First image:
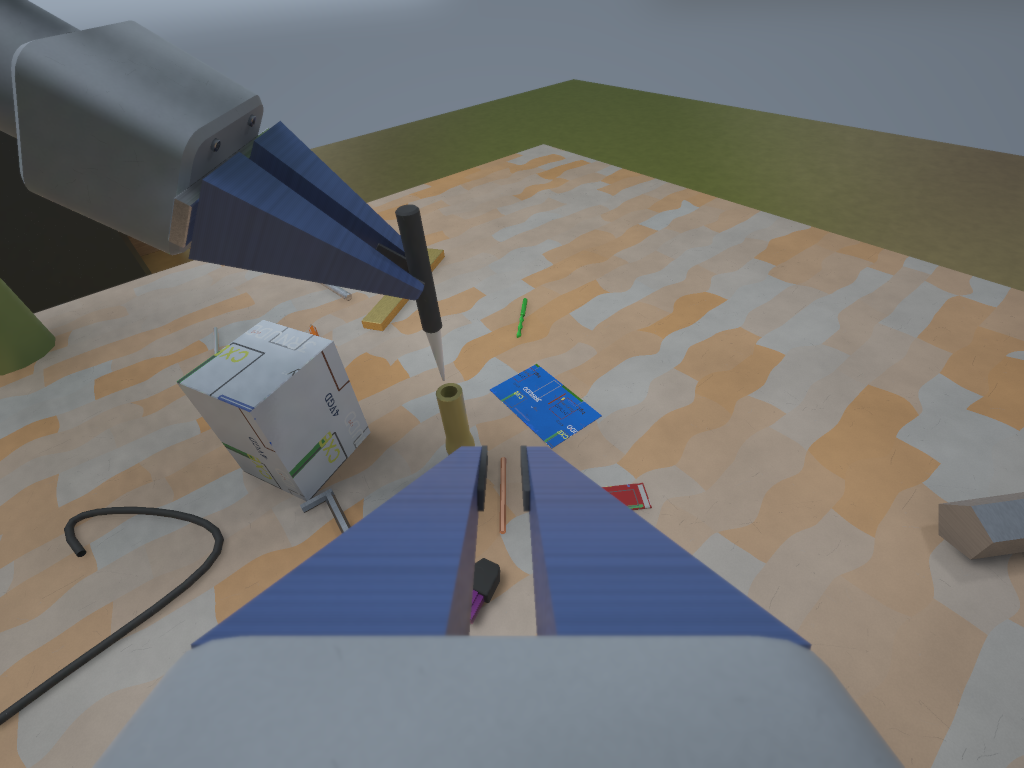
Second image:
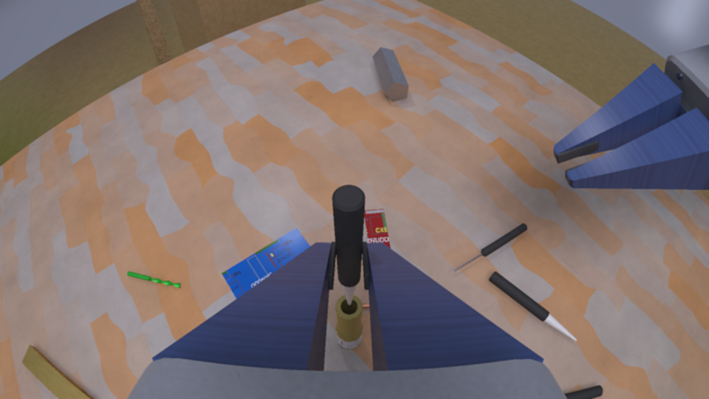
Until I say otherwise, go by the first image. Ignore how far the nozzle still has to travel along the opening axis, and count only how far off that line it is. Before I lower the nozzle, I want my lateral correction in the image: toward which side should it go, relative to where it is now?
The right.
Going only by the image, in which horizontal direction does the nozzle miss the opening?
Leftward
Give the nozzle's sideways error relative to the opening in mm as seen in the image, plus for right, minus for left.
-2 mm
